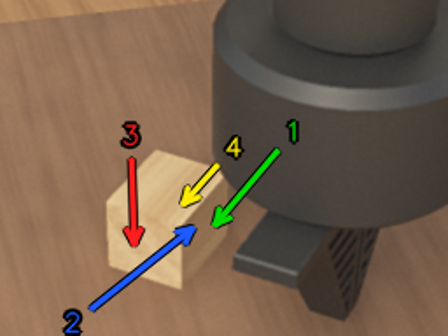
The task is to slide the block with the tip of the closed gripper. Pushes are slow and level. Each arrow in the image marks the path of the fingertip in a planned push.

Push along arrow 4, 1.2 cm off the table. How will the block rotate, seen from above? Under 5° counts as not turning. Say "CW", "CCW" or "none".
none
